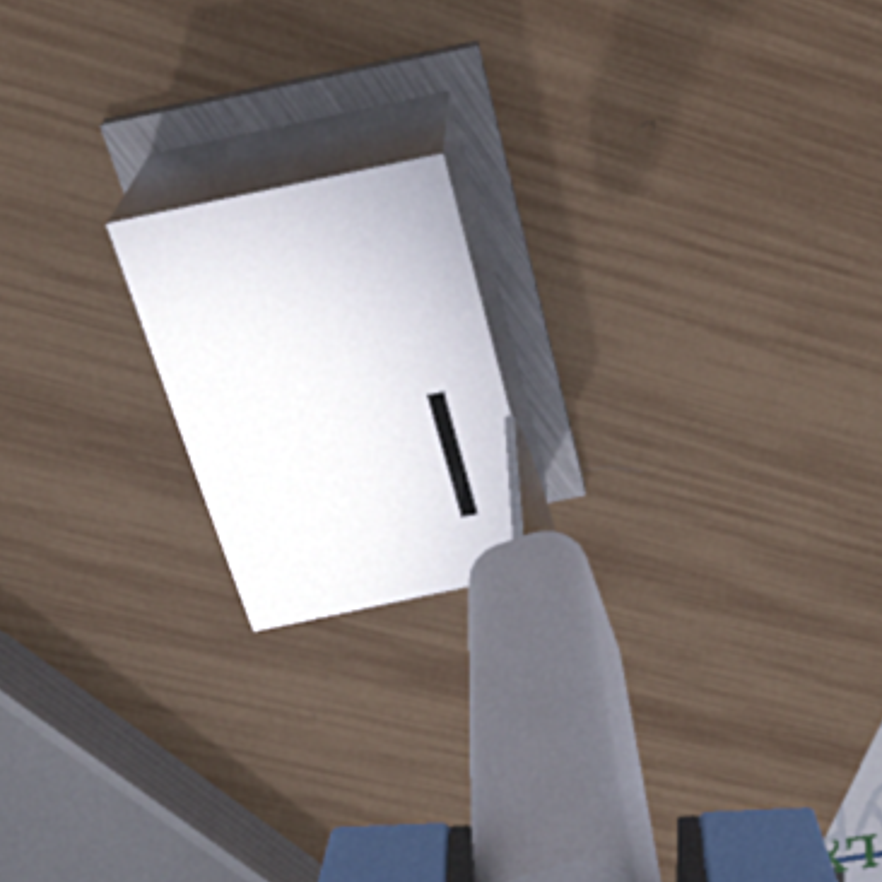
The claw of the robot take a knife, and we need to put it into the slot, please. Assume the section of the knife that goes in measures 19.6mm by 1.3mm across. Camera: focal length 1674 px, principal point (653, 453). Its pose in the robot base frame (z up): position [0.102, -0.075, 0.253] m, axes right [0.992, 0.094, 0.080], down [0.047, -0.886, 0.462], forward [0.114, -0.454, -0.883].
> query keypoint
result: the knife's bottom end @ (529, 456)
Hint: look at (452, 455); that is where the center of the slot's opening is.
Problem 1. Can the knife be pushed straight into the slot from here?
No. Tilt the knife's rear end 5.4° away from the camera, pivoting on its tip. Twist it 5.4° clockwise, as seen from its rear end. Shift the knife 10.9 mm left and 5.1 mm away from the camera. Then push it straight in.

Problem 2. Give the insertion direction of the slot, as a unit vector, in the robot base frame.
[0.00, 0.00, -1.00]

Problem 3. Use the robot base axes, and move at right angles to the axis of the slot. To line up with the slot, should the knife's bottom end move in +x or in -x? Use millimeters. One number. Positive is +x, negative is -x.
-10.8

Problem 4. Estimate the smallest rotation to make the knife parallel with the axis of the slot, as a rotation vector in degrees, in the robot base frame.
[5, -1, 0]

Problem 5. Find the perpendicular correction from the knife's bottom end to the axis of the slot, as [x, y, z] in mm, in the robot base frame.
[-10.8, -5.5, 0.0]

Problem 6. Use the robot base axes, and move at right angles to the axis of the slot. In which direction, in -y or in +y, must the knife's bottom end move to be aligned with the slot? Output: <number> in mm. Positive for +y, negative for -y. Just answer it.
-5.5

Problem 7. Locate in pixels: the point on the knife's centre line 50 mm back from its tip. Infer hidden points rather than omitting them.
(546, 624)

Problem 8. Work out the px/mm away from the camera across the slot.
6.1

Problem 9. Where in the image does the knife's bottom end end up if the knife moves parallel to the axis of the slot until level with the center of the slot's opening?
(528, 425)
